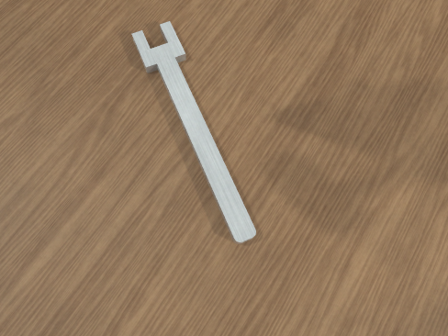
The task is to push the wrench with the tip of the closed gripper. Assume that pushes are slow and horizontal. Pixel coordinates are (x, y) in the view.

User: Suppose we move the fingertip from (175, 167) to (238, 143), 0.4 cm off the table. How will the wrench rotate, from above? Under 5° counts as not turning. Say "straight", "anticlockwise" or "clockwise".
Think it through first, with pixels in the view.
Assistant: In the view, it goes mostly right.
The center of mass is at (188, 113).
The push's line passes below the center of mass.
Pushing right, below the center of mass, turns it counterclockwise.
Answer: anticlockwise
